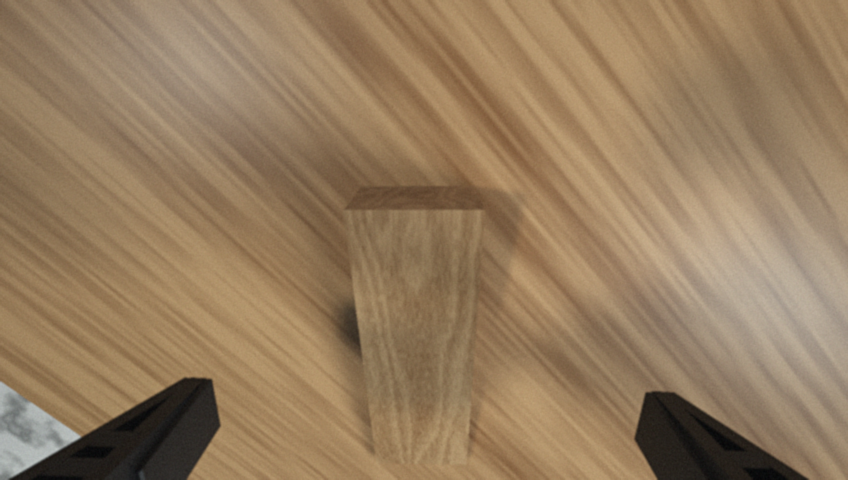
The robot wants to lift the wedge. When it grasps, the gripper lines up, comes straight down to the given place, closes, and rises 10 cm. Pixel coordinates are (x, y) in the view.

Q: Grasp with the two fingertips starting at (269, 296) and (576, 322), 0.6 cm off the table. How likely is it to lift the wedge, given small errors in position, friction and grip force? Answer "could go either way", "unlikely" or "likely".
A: likely
